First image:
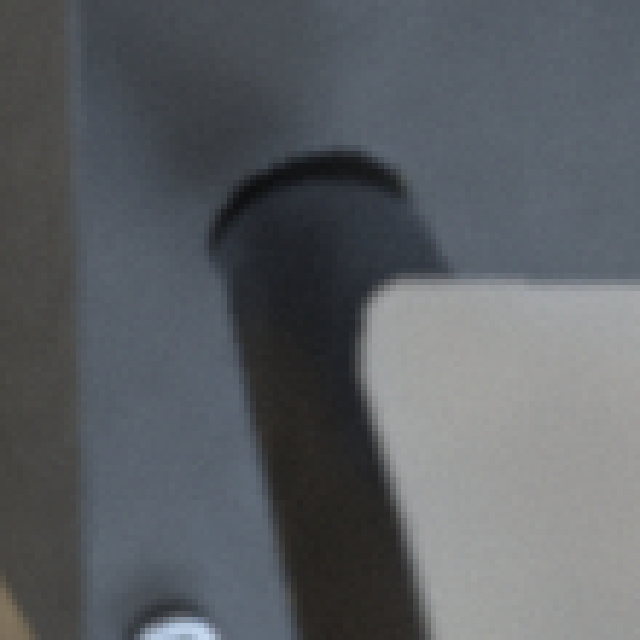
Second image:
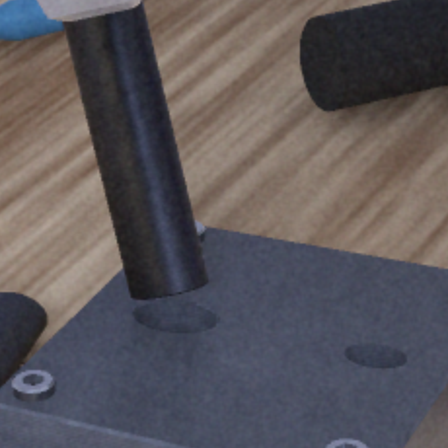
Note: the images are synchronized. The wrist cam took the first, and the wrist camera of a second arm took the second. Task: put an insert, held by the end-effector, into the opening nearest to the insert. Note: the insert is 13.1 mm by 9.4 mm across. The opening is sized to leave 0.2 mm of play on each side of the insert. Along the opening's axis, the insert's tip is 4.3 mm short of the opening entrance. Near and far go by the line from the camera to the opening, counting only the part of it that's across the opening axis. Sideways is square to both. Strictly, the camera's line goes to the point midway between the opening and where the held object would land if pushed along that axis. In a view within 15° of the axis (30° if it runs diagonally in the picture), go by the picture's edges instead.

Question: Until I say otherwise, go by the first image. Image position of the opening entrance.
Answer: (313, 225)

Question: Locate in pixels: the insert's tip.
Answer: (328, 257)

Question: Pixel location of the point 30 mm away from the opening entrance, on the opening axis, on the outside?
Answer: (551, 460)

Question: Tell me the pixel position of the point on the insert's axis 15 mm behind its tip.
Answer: (355, 333)

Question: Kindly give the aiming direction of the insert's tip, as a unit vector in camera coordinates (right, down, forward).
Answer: [0.03, -0.40, 0.92]

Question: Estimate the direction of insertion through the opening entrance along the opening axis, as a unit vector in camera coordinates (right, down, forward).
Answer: [-0.30, -0.51, 0.80]

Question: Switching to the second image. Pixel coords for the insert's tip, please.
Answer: (169, 290)

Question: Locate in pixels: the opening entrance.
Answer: (175, 316)

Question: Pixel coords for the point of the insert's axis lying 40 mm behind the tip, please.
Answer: (106, 28)

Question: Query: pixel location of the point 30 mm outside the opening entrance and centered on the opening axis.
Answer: (173, 133)

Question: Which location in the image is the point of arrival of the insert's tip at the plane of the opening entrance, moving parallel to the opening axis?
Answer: (170, 315)

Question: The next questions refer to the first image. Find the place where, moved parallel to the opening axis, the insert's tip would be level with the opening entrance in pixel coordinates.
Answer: (299, 228)

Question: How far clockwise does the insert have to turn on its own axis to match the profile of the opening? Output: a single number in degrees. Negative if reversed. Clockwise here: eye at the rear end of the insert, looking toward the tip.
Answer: -2.8

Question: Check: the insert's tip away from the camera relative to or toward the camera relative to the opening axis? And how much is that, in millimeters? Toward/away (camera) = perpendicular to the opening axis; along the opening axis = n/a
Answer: Toward, 0.6 mm

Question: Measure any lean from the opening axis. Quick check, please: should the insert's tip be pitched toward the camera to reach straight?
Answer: Yes

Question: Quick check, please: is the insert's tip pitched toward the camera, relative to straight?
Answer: No
